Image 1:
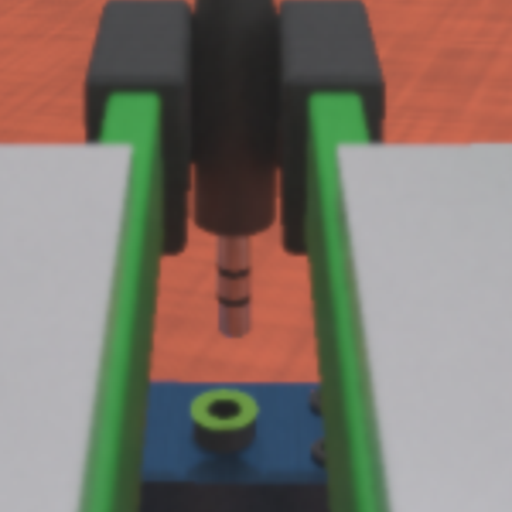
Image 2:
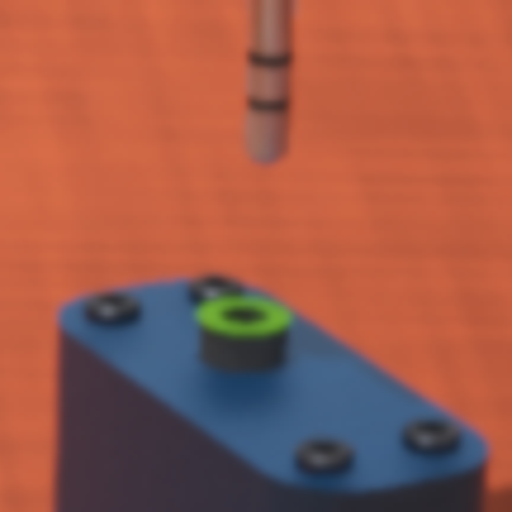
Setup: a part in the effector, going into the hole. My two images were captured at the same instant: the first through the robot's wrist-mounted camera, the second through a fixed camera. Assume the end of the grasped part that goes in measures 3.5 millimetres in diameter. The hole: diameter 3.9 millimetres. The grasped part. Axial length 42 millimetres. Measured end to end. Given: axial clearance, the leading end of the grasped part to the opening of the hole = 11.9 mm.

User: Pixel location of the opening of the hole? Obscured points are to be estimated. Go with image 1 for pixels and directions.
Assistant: (224, 409)
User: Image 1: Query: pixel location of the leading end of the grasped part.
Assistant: (234, 332)
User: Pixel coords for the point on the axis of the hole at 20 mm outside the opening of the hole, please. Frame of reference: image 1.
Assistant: (223, 256)
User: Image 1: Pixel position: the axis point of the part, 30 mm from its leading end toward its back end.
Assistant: (234, 71)
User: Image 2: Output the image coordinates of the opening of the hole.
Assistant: (244, 315)
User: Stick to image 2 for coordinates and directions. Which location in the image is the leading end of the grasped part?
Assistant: (266, 158)
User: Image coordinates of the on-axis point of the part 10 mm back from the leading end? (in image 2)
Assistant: (271, 31)
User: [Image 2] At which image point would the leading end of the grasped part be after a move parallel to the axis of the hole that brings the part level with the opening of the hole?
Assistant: (260, 306)
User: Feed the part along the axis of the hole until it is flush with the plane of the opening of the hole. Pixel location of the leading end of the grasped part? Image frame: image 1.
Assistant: (234, 420)
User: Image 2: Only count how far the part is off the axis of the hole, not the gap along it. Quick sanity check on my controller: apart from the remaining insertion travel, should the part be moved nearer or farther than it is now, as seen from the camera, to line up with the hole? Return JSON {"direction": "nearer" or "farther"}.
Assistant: {"direction": "nearer"}
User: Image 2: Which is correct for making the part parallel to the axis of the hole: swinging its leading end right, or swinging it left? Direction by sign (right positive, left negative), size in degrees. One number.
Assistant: 0
